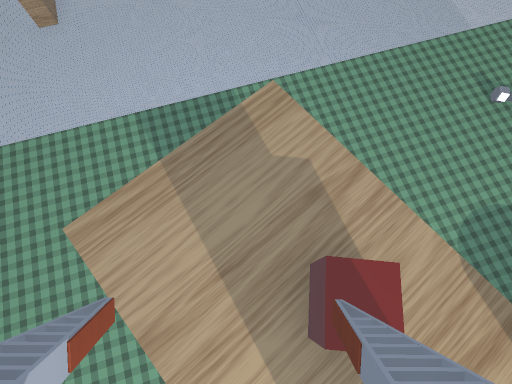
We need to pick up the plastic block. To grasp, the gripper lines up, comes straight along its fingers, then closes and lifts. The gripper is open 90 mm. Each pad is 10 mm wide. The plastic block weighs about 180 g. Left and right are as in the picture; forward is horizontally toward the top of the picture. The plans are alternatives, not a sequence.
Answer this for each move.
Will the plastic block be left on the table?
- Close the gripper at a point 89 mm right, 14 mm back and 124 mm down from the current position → No.
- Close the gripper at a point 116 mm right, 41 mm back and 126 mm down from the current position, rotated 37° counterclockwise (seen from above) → Yes.
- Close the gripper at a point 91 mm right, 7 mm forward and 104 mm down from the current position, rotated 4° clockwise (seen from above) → No.
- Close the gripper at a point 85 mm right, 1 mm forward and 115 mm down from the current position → No.
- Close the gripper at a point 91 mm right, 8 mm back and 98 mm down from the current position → No.
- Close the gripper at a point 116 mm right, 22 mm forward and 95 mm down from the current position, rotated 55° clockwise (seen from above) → Yes.
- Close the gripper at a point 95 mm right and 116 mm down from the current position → No.
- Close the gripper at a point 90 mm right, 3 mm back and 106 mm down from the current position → No.
